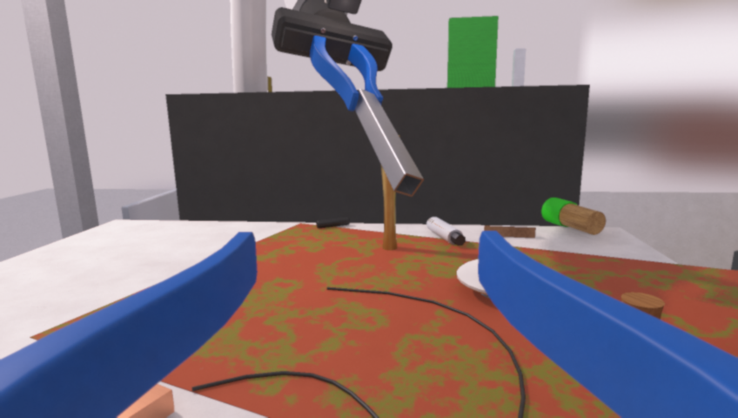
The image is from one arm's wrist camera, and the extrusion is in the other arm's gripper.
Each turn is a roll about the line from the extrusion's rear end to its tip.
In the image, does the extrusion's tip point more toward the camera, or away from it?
Toward
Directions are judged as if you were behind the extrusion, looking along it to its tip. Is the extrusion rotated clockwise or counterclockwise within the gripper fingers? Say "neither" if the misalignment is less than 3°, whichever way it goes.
Counterclockwise
